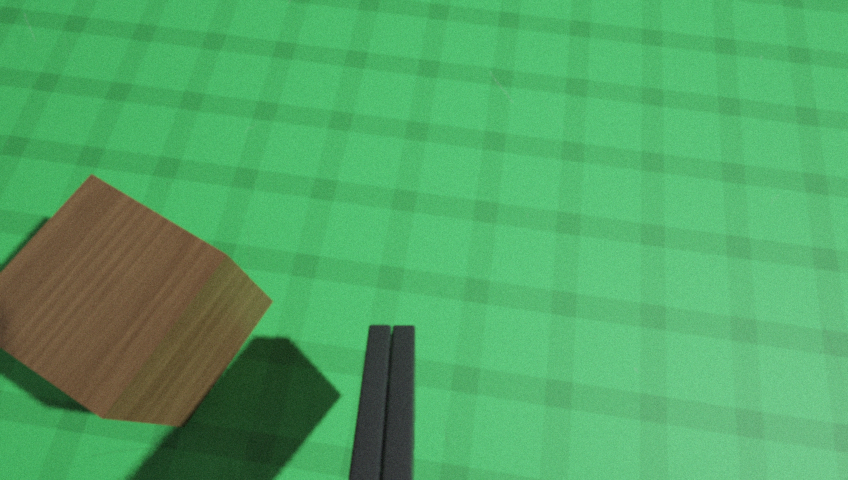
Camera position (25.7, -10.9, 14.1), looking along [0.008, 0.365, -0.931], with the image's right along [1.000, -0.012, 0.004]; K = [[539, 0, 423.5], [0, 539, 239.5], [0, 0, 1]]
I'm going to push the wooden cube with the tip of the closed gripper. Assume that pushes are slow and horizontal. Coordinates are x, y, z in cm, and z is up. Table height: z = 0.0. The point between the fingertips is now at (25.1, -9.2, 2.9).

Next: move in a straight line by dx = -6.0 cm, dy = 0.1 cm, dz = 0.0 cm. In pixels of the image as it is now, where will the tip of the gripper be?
(101, 363)

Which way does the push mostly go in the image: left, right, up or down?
left

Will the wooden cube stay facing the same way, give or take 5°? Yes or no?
No

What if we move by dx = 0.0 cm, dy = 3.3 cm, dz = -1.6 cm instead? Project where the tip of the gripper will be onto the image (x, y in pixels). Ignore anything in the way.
(397, 240)

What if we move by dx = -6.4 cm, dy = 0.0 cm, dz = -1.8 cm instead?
(126, 378)

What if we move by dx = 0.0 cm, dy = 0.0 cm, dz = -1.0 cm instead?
(395, 370)

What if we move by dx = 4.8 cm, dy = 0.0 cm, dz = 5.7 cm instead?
(819, 276)

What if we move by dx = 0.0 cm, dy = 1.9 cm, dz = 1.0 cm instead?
(391, 258)

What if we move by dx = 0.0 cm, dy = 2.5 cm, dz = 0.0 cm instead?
(394, 250)
